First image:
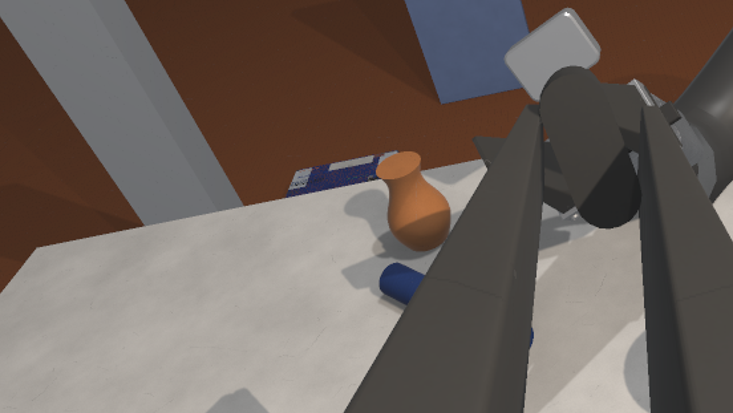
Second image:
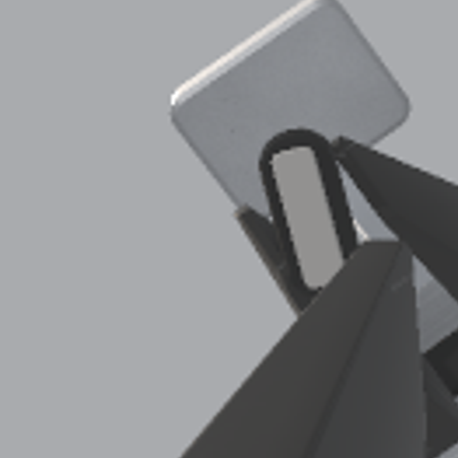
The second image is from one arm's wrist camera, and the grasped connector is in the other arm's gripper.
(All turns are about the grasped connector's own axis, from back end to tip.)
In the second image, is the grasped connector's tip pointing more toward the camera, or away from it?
Toward
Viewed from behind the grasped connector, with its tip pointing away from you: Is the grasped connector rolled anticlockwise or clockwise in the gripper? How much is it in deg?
Anticlockwise, 22°
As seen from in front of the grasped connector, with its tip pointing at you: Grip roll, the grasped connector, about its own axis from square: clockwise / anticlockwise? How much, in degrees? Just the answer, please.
Clockwise, 22°
